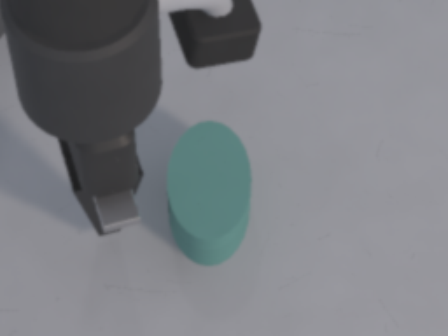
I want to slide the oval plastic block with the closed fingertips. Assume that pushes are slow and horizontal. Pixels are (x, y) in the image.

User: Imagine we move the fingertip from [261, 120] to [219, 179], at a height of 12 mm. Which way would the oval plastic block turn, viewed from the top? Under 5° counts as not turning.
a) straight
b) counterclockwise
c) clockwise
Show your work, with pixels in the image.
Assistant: In the image, it goes mostly down.
The center of mass is at [209, 192].
The push's line passes through the center of mass.
Pushing down, through the center of mass, slides it with almost no turn.
Answer: a
